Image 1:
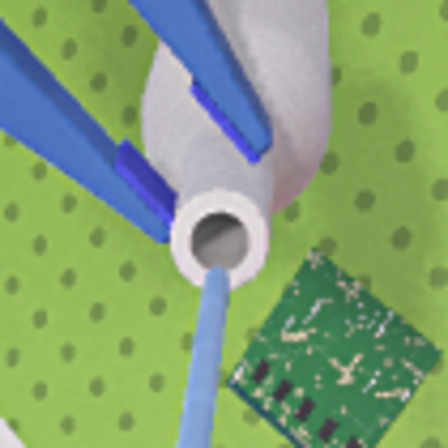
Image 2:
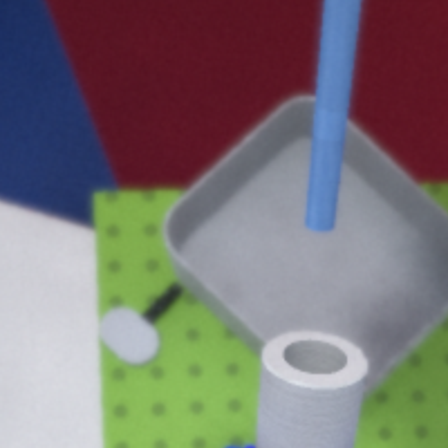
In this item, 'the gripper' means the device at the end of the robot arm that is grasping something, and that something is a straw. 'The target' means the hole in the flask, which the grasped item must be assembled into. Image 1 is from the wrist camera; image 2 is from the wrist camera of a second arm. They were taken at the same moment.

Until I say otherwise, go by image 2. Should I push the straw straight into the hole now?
Yes. It's lined up and straight, so guide it straight in.
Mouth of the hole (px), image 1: (219, 242)
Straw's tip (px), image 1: (217, 280)
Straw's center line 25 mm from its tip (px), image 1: (208, 345)
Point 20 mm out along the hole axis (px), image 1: (213, 289)
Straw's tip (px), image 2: (319, 225)
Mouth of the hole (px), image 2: (315, 356)
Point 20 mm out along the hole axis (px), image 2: (331, 230)
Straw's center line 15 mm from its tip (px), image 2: (332, 104)
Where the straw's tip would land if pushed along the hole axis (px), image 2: (304, 358)
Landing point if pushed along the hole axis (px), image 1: (223, 232)
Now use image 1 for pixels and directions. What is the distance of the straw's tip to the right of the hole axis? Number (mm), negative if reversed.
0.4
